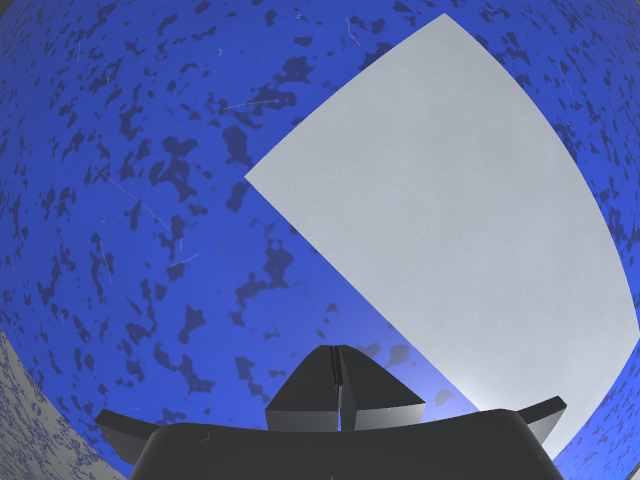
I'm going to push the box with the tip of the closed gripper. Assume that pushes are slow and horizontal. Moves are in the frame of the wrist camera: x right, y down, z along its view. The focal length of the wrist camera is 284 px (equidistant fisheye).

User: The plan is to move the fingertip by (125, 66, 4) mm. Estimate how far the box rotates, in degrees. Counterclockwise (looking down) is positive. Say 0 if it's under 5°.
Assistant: 11

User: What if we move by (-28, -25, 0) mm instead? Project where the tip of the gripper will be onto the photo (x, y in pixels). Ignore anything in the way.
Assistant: (258, 294)

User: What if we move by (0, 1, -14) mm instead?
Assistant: (334, 375)

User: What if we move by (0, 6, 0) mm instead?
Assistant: (332, 371)

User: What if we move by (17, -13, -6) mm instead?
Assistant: (380, 329)
